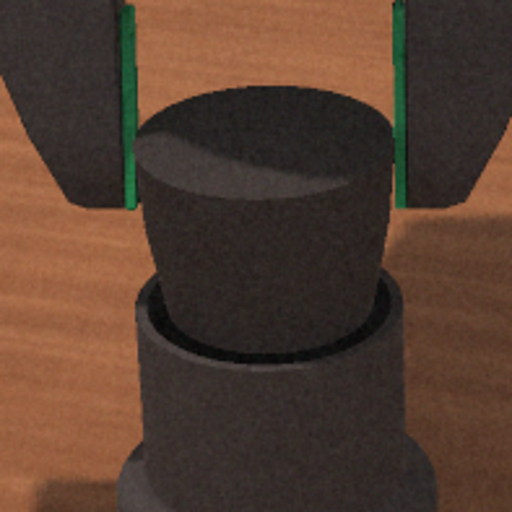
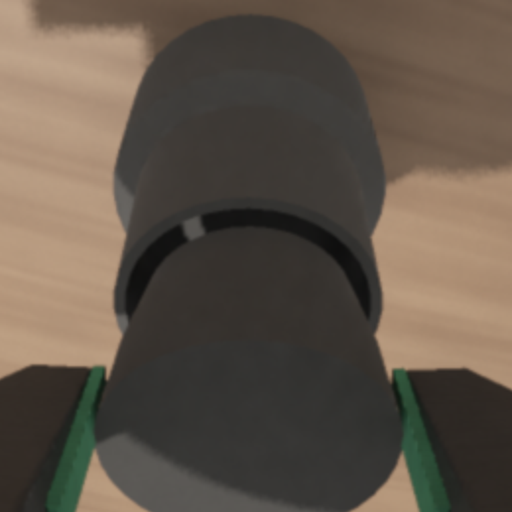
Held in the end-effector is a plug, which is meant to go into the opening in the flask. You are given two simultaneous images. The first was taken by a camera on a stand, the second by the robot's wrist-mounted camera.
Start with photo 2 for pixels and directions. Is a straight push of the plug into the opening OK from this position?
Yes. It's lined up and straight, so slide it straight in.
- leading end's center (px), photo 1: (269, 301)
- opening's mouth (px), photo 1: (268, 302)
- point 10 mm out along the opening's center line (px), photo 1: (265, 235)
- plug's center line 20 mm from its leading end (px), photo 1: (264, 165)
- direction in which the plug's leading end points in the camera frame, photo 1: [0.07, 0.91, 0.40]
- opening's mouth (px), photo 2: (248, 311)
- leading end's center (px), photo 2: (249, 312)
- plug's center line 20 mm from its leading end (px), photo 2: (248, 426)
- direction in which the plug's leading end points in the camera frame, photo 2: [0.00, -0.47, 0.88]
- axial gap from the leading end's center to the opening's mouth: 0.2 mm
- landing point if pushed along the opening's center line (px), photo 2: (249, 311)
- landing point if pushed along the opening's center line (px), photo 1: (270, 302)
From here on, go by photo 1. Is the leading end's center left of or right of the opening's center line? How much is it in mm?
right, 0.2 mm
